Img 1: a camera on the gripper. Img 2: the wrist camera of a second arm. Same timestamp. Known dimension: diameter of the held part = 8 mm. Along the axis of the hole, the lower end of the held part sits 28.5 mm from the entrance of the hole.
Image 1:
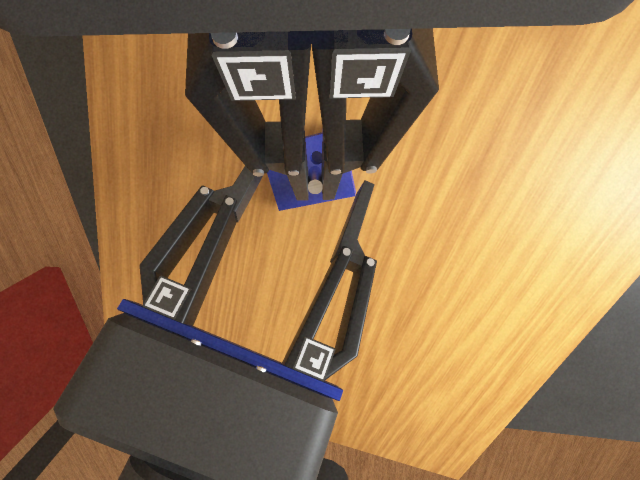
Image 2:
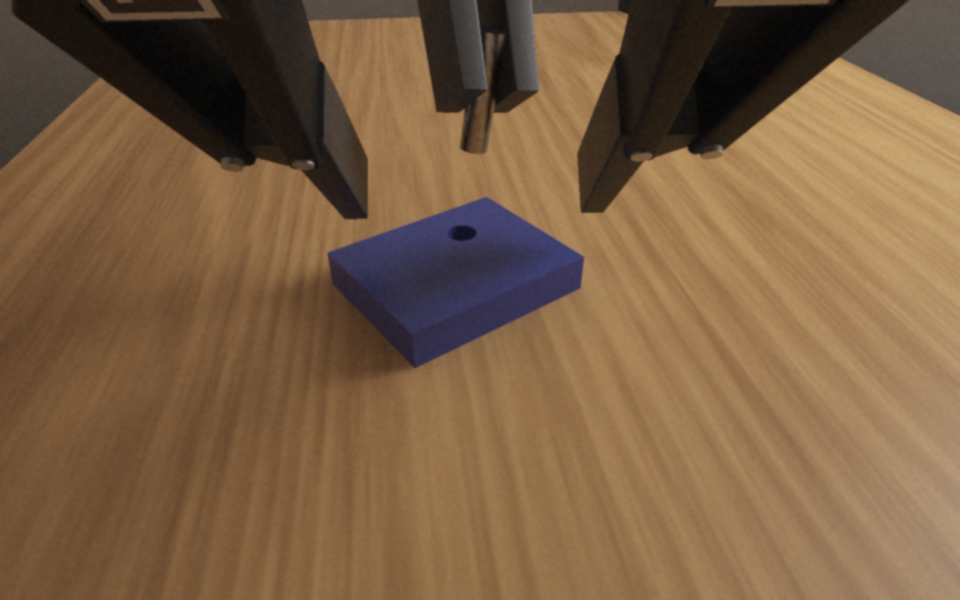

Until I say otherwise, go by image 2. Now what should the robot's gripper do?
Swing the held part's tail end 8° left and 3° towards the camera, pivoting on its tip. Move the held part 3.8 mm left and 1.8 mm away from the camera. Then slide it straight in.
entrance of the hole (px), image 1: [316, 157]
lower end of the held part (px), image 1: [314, 172]
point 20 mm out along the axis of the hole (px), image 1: [312, 164]
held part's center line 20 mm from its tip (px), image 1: [315, 181]
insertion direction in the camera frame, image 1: [0.13, -0.43, 0.89]
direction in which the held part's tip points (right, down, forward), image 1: [-0.02, -0.44, 0.90]
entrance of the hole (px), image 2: [461, 232]
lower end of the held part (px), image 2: [473, 148]
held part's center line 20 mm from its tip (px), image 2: [483, 77]
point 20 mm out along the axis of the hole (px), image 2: [460, 173]
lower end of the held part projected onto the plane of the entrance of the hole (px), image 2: [474, 235]
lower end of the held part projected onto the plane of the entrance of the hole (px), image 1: [320, 162]
